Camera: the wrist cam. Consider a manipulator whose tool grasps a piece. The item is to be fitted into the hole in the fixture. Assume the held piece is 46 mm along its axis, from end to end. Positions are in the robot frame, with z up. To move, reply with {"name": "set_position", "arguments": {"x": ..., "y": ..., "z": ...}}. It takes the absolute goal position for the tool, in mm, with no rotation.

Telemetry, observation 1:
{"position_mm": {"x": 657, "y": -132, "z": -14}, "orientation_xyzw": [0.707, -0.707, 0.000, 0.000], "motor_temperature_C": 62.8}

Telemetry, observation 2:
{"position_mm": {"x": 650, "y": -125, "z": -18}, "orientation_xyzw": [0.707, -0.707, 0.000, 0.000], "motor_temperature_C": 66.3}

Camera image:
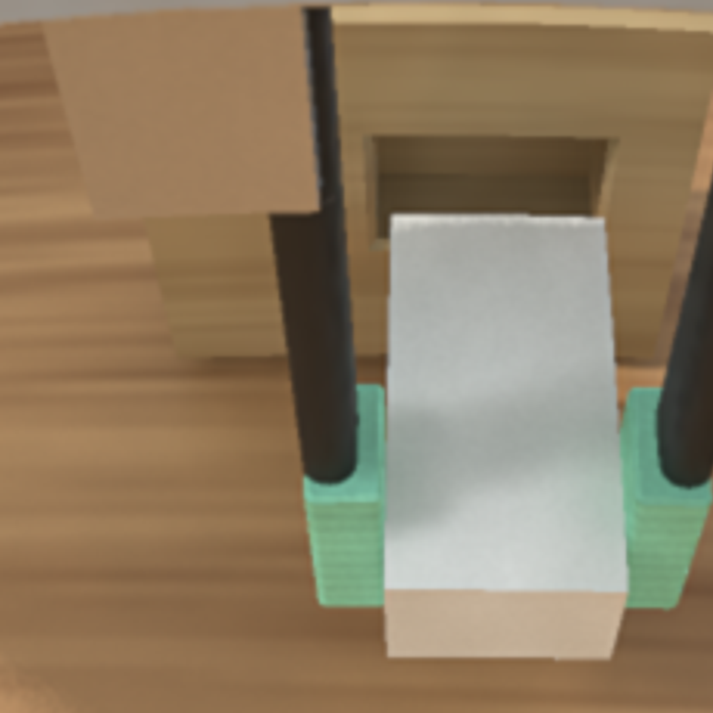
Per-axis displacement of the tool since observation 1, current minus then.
{"x": -7, "y": 7, "z": -4}
